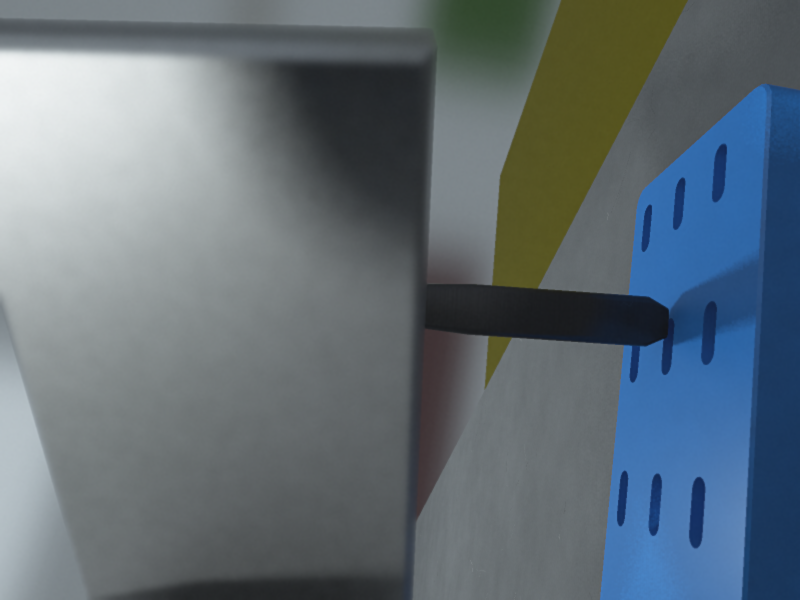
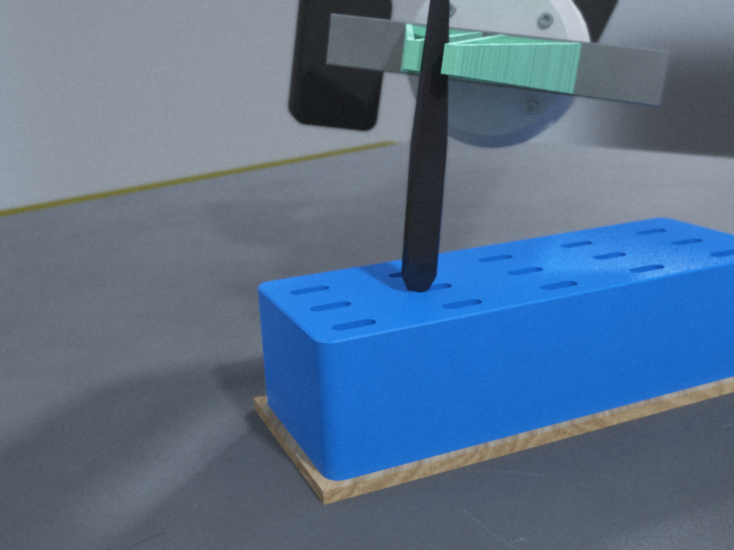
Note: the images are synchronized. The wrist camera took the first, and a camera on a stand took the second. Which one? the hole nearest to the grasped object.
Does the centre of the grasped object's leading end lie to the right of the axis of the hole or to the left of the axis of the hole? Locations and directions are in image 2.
Left
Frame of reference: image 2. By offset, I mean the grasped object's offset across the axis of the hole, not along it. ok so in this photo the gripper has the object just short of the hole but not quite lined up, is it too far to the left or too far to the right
too far to the left
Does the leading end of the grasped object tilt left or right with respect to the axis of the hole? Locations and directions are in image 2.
Left
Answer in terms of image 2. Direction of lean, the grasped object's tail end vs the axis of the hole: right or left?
Right
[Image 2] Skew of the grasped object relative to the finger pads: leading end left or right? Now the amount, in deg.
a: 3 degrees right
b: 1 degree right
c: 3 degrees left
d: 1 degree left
a
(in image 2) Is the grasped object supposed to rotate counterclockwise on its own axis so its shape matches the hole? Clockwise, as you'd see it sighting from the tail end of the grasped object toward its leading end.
Yes
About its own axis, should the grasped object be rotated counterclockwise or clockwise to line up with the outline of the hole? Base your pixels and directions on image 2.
Counterclockwise
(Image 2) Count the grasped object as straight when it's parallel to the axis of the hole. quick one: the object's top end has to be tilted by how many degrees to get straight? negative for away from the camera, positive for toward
+2°
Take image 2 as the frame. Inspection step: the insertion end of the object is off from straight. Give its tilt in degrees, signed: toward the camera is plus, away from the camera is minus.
2°
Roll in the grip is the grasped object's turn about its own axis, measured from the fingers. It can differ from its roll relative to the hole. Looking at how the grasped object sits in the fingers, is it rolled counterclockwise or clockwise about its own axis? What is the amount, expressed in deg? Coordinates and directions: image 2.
30 degrees counterclockwise
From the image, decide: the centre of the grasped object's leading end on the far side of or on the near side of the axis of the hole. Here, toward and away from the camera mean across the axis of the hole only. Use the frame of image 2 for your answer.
Near side
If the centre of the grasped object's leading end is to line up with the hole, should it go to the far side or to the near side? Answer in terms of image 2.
Far side
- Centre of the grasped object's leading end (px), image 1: (666, 322)
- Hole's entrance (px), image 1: (667, 346)
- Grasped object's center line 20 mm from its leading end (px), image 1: (565, 315)
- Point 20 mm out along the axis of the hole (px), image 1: (567, 328)
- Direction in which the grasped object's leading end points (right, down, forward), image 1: [1.00, 0.07, 0.04]
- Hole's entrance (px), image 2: (432, 287)
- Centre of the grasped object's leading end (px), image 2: (417, 289)
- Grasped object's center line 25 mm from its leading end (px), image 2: (424, 197)
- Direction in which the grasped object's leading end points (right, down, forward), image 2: [-0.06, 0.97, 0.25]
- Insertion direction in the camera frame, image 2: [0.04, 0.96, 0.29]
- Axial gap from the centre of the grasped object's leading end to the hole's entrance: 0.4 mm
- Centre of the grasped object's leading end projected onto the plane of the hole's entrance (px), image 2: (417, 291)
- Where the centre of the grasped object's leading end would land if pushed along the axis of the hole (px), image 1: (668, 323)
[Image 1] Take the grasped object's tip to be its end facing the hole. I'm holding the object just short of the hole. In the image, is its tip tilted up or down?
Up
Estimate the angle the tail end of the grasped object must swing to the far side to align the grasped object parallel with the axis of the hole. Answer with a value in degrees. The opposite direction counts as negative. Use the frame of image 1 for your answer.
+1
